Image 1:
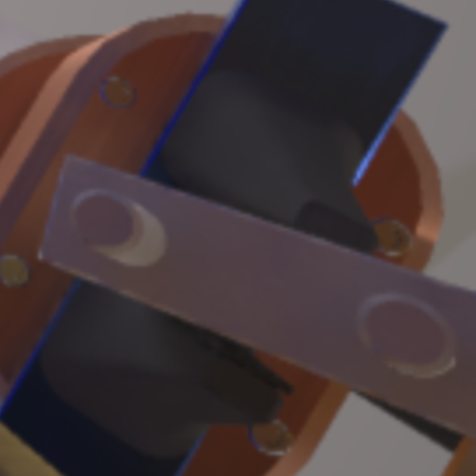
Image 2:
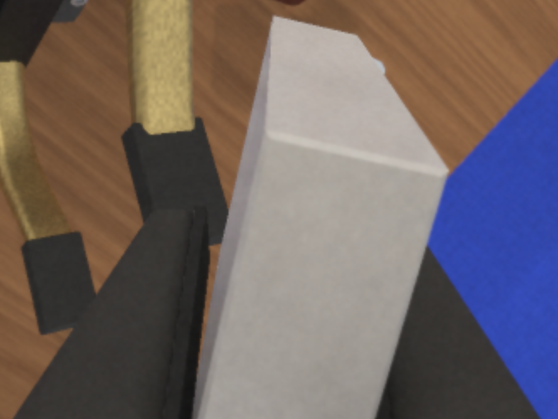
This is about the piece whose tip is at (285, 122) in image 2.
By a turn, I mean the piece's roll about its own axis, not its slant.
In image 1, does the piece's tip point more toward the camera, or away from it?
Toward
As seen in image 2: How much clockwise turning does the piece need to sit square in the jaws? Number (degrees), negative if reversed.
-13
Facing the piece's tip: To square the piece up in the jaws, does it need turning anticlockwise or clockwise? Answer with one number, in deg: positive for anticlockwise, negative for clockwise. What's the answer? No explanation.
-13
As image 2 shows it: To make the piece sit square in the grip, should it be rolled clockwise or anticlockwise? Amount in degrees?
13° anticlockwise
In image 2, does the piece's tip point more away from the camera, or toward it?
Away
